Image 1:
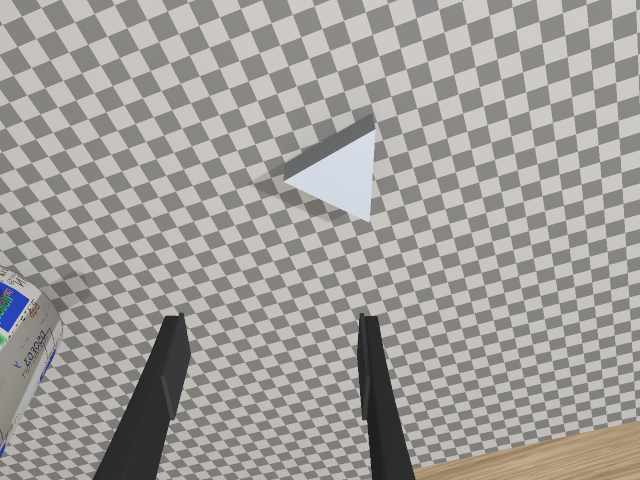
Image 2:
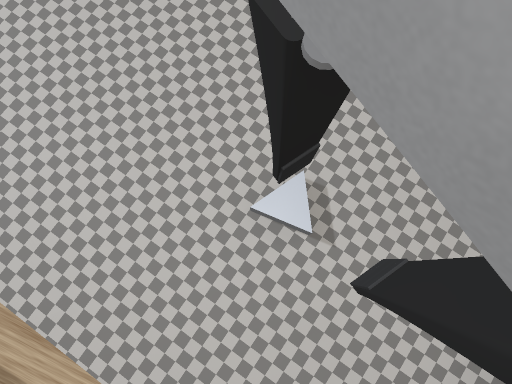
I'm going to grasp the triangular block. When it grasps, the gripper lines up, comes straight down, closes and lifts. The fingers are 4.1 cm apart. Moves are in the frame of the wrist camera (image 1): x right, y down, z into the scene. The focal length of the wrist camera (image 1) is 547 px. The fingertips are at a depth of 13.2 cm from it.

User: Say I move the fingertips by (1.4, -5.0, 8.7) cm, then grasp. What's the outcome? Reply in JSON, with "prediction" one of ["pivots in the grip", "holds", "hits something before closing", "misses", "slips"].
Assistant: {"prediction": "holds"}

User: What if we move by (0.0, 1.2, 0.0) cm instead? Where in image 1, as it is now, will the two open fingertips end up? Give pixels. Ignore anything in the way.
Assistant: (187, 383) and (358, 383)

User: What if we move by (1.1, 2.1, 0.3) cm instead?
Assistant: (234, 417) and (400, 417)

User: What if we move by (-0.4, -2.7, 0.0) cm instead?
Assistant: (169, 222) and (339, 222)

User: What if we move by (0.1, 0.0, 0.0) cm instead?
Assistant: (193, 333) and (364, 334)
